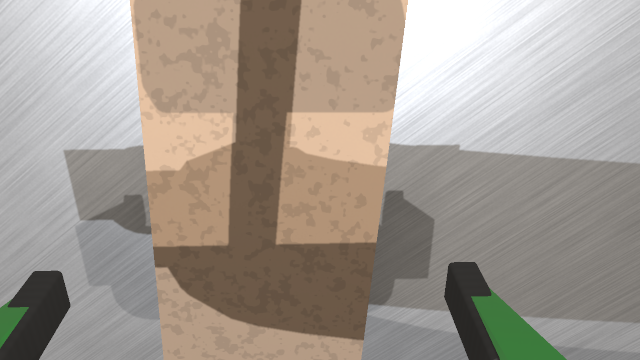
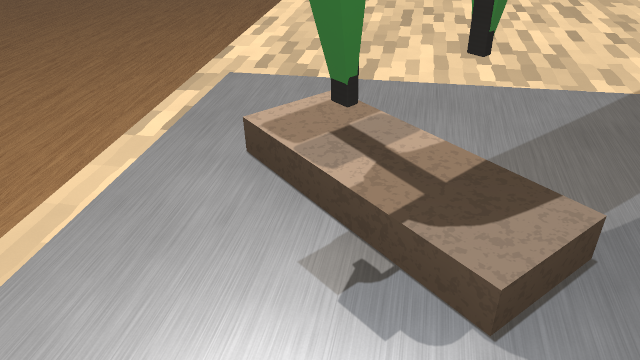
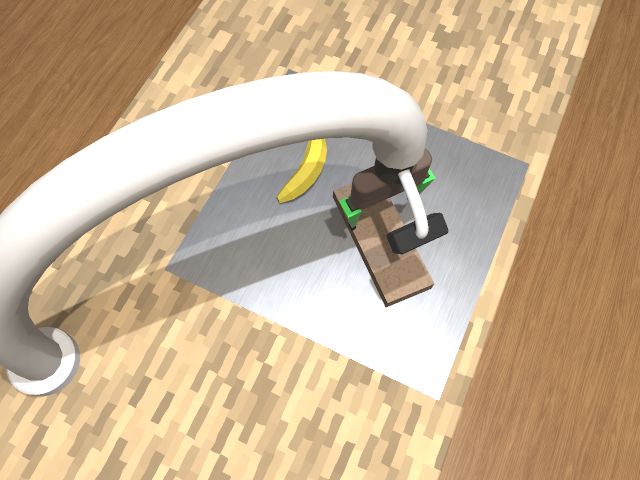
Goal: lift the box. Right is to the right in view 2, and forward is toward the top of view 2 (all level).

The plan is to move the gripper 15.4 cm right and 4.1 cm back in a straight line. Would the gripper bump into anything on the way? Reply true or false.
false
